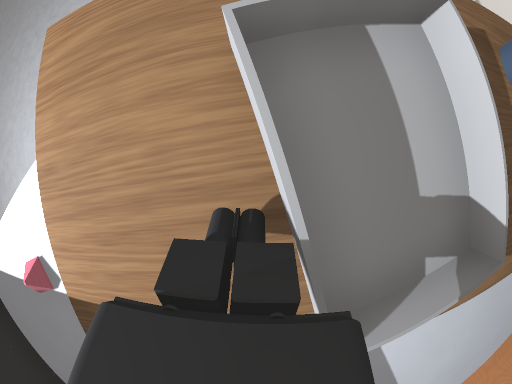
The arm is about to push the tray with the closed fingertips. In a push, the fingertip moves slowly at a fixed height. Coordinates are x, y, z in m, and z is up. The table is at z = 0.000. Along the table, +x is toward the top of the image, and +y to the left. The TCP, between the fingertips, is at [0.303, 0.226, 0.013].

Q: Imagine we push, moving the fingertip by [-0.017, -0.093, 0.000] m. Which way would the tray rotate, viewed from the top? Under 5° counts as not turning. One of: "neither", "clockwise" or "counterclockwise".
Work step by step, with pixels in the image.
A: The push goes from [238, 224] to [390, 246].
In the image, it goes mostly right.
The center of mass is at [403, 160].
The push's line passes below the center of mass.
Pushing right, below the center of mass, turns it counterclockwise.
Answer: counterclockwise
